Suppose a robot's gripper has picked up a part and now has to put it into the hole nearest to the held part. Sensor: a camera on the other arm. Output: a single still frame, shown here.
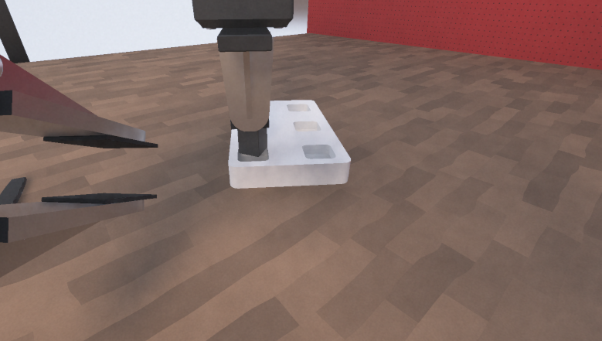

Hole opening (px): (253, 153)
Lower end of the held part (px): (253, 150)
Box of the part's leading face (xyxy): [239, 144, 266, 157]
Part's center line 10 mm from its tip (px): (252, 137)
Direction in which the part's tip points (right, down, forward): [-0.01, 0.84, 0.54]
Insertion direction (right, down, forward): [0.00, 0.86, 0.52]
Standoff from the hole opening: 0.4 mm
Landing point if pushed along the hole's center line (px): (253, 150)
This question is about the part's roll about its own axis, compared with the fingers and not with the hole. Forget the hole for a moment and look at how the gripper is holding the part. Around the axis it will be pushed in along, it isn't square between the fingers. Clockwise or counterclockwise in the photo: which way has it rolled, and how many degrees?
clockwise, 26 degrees
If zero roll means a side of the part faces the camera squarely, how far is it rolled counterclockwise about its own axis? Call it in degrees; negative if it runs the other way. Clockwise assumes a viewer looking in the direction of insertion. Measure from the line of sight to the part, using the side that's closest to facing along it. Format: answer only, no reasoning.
-26
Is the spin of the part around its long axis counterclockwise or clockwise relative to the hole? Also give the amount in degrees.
26° clockwise
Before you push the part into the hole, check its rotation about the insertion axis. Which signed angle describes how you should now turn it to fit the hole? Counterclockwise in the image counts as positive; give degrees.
+26°
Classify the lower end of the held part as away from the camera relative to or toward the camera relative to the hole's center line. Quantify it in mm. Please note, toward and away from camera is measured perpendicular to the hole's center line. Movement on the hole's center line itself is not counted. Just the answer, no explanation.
4.1 mm away
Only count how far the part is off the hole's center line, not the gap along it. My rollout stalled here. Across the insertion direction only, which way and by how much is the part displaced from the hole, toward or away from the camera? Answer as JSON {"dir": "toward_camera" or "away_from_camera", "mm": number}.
{"dir": "away_from_camera", "mm": 4.1}
